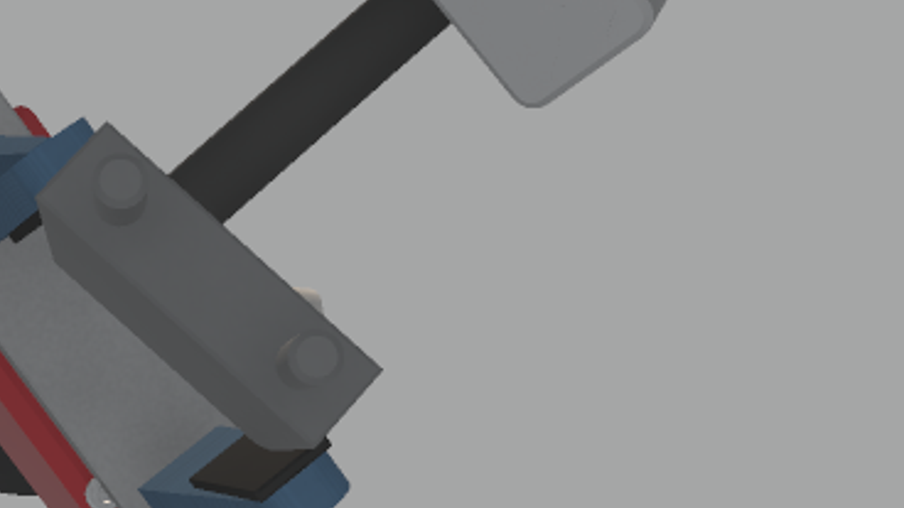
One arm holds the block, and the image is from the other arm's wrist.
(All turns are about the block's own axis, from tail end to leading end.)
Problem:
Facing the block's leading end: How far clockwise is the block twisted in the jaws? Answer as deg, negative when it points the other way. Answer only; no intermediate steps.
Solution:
-11
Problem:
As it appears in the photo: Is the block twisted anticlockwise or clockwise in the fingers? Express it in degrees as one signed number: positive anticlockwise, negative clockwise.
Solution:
11
